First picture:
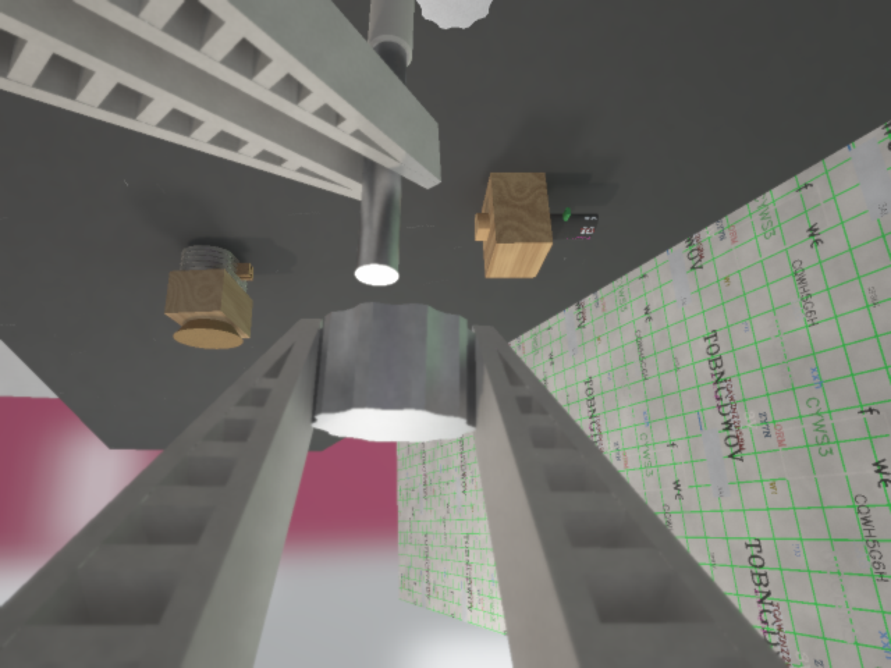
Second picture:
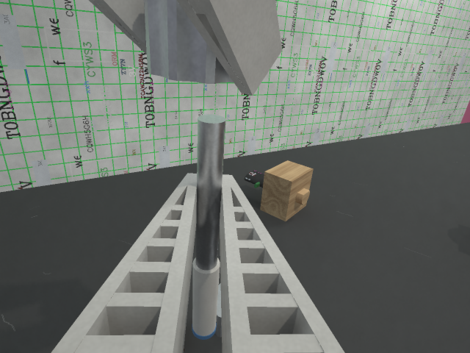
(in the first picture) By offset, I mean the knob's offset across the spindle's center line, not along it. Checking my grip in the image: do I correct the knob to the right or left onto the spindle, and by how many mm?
Left, 4.5 mm
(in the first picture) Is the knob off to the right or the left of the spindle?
It's off to the right.
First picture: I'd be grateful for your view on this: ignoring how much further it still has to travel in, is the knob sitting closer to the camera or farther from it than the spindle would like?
closer
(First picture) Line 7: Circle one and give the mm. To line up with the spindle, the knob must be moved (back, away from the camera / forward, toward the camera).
Back, away from the camera, 0.9 mm
